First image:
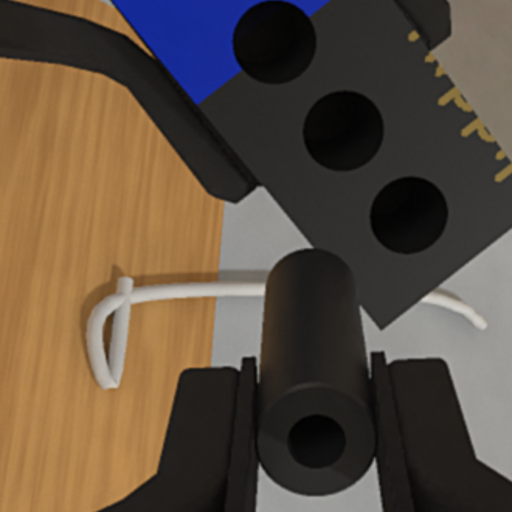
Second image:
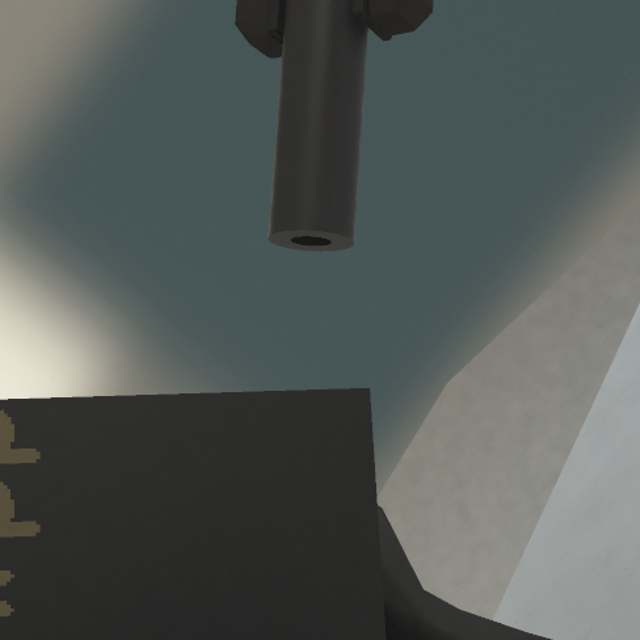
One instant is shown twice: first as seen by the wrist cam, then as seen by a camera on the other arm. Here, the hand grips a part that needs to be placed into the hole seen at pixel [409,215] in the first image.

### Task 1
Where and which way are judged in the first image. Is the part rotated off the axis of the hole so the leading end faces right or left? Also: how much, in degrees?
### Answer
8° right
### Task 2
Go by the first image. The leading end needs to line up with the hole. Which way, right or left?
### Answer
right
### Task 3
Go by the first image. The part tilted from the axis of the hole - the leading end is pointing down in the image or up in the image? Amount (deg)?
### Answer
1° up
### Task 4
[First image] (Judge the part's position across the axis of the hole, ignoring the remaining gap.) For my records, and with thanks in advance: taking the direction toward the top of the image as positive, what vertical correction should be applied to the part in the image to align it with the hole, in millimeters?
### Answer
+1 mm
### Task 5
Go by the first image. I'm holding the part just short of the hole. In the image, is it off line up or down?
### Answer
down
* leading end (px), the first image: [311, 292]
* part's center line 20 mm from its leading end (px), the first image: [314, 375]
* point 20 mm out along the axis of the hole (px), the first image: [455, 267]
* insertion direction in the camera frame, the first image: [-0.18, -0.23, 0.96]
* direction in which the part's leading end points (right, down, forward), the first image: [-0.05, -0.24, 0.97]
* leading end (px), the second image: [310, 241]
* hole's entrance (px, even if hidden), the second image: [196, 460]
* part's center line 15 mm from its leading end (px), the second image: [321, 97]
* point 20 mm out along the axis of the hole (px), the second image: [190, 272]
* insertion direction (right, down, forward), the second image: [0.03, 0.98, -0.20]
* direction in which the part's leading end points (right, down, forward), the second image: [-0.08, 0.99, -0.13]
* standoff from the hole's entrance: 21 mm
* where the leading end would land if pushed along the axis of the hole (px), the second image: [322, 449]
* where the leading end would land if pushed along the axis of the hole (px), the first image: [283, 233]
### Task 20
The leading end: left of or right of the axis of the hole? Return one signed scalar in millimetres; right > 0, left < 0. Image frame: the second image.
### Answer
13
